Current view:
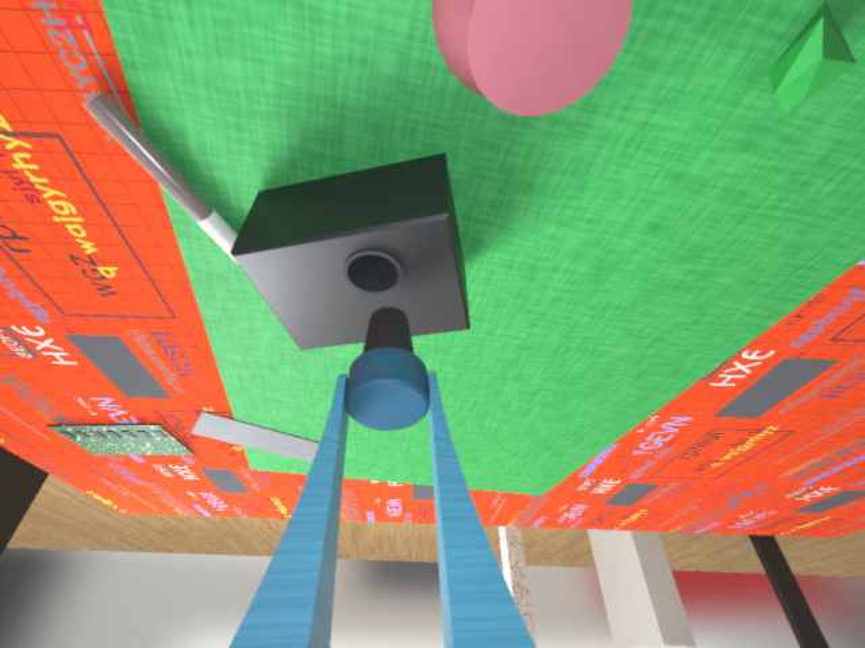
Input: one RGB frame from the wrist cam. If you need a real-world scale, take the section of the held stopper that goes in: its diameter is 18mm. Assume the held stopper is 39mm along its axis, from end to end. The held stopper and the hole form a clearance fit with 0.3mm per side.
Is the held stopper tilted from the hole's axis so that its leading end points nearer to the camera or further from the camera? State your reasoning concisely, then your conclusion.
If it were straight, the held stopper would be seen about 50° from end-on
It's seen about 42° from end-on
Its tail end leans 50 - 42 = 8° nearer to the camera, so its leading end points further from the camera
Final answer: further

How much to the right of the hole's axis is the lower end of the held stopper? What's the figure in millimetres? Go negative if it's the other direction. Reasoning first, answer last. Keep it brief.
Leading end at (388, 321), hole at (373, 274)
Gap along the axis ≈ 10.6 mm
Pushed straight in, it lands at (390, 300)
Its miss has a component of 20.1 px to the right
Scale that way ≈ 2.68 px/mm
Offset = 20.1 / 2.68 = 7.5 mm
Final answer: +7.5

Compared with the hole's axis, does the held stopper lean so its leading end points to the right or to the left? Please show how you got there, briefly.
Leading end at (388, 321)
30 mm back along its center line: (388, 384)
If it were straight, that would be at (383, 392)
The difference has a component of 3.4 px to the right
At about 3.13 px/mm, that's 3.4 / 3.13 = 1.1 mm
Its tail end leans asin(1.1 / 30) = 2° that way, so its leading end points to the left
Final answer: left

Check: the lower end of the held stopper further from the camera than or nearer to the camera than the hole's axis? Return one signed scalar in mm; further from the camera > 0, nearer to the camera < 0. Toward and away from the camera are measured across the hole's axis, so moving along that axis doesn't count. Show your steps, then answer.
Leading end at (388, 321), hole at (373, 274)
Gap along the axis ≈ 10.6 mm
Pushed straight in, it lands at (390, 300)
Its miss has a component of 24.8 px further from the camera
Scale that way ≈ 1.89 px/mm
Offset = 24.8 / 1.89 = 13.1 mm
Final answer: +13.1
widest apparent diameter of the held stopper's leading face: 39 px
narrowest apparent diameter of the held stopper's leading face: 29 px
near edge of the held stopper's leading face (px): (390, 306)
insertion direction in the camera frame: [0.03, -0.76, 0.64]
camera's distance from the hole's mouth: 15.0 cm
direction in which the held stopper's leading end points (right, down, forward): [-0.03, -0.67, 0.74]
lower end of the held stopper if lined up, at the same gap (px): (370, 295)
